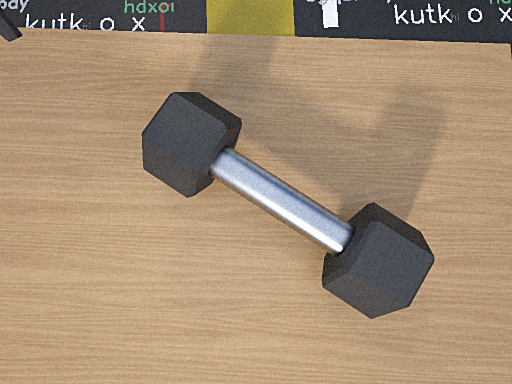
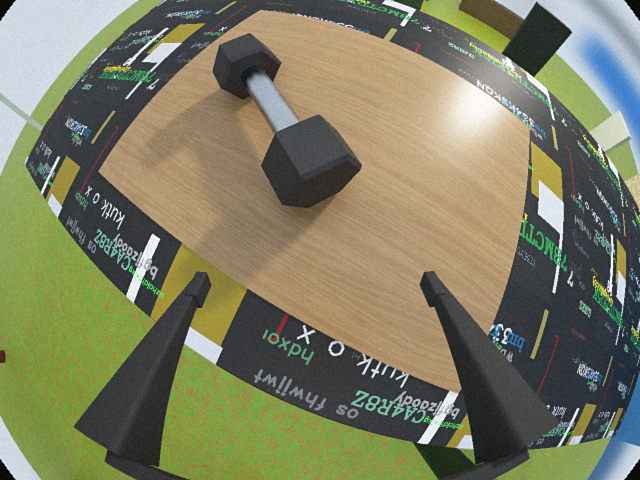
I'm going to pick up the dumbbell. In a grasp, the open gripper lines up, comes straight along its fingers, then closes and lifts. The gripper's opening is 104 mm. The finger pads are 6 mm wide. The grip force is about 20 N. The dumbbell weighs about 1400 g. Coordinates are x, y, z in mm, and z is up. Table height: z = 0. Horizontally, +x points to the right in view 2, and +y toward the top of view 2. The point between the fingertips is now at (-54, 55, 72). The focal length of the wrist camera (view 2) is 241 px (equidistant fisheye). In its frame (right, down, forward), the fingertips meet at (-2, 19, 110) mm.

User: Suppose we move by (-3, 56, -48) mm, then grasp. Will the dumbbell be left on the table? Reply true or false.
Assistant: true

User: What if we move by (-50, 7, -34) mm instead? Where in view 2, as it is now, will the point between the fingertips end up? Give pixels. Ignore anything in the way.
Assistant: (235, 270)

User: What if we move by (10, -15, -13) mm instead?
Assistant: (335, 310)
